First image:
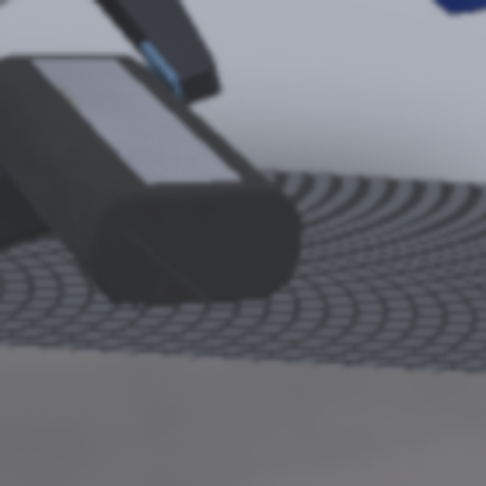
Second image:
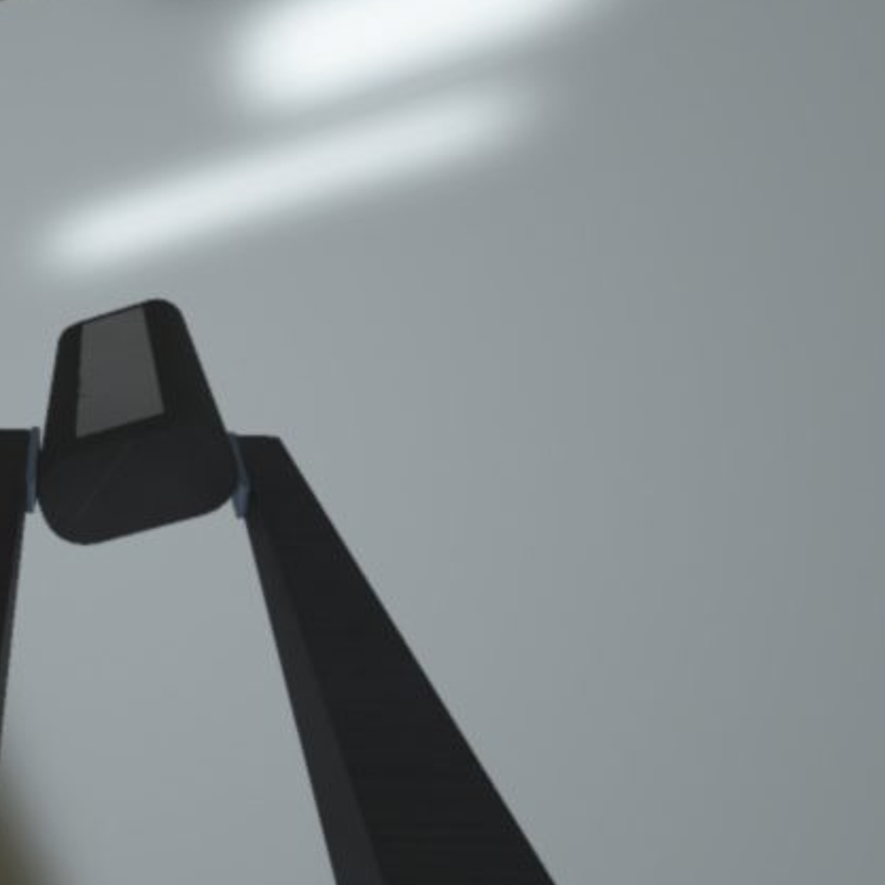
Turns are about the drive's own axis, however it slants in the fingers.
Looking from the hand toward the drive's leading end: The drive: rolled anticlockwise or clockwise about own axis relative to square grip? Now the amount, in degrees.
19.3 degrees anticlockwise
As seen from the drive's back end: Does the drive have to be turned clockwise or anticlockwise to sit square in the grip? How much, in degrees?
19.3 degrees clockwise
